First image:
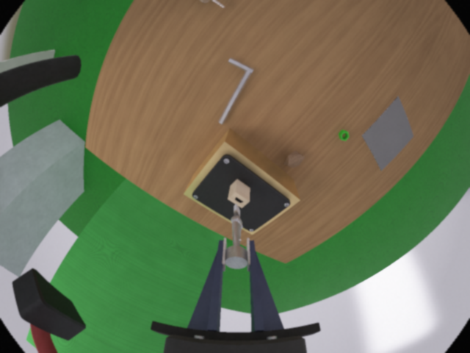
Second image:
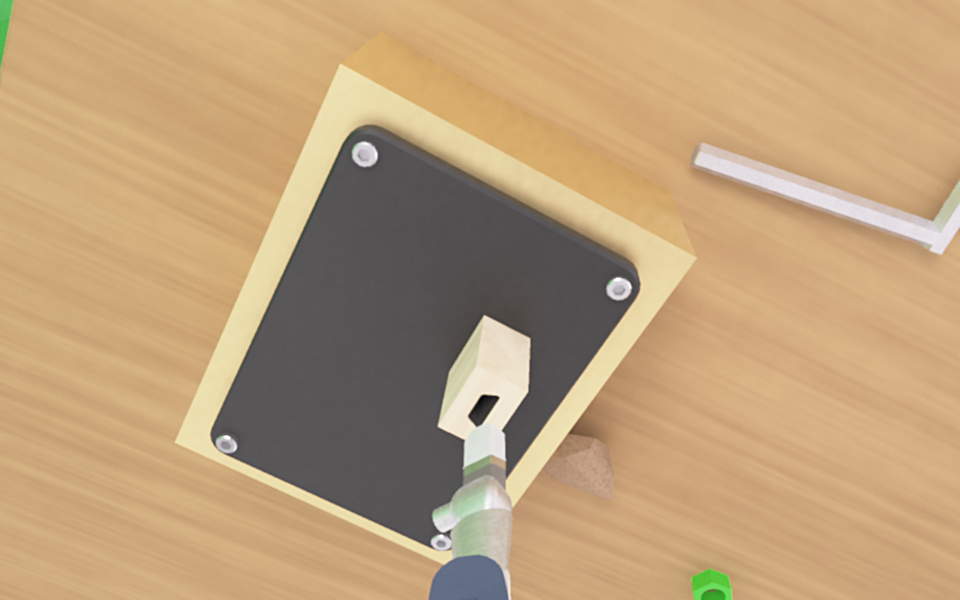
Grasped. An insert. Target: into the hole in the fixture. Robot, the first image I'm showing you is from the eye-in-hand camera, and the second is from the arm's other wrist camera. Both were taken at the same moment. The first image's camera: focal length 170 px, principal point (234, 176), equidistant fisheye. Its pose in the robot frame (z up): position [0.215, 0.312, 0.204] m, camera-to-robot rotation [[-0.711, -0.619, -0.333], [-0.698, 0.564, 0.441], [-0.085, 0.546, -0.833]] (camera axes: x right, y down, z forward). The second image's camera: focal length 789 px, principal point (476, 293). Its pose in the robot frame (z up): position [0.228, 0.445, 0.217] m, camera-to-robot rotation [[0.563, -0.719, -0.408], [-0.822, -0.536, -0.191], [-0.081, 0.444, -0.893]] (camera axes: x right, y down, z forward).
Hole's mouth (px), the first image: (238, 200)
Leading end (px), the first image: (236, 205)
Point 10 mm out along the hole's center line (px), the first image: (238, 207)
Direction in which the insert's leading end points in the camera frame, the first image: [0.01, -0.50, 0.87]
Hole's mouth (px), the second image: (482, 409)
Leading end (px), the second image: (482, 429)
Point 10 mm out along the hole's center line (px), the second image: (478, 437)
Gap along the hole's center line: 9.2 mm
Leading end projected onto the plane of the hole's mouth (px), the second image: (485, 404)
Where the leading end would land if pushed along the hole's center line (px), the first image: (237, 199)
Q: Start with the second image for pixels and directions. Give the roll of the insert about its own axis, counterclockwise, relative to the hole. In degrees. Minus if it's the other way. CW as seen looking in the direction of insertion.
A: -29
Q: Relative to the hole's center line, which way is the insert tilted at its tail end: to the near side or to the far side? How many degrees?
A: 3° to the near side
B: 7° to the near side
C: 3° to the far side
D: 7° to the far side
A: C
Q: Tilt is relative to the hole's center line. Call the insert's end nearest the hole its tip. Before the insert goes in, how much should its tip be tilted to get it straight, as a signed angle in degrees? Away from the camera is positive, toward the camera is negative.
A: +3°
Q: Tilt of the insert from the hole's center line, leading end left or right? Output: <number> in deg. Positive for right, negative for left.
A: -4
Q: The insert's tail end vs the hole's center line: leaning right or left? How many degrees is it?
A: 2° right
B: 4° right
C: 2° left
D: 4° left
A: B
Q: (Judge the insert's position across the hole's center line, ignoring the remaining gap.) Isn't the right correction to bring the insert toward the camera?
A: No
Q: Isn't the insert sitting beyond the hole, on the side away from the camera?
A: No
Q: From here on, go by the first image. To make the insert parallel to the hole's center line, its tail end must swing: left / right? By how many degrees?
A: 4° left
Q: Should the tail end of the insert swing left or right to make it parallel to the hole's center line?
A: Left
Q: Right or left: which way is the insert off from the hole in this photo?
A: It's off to the left.
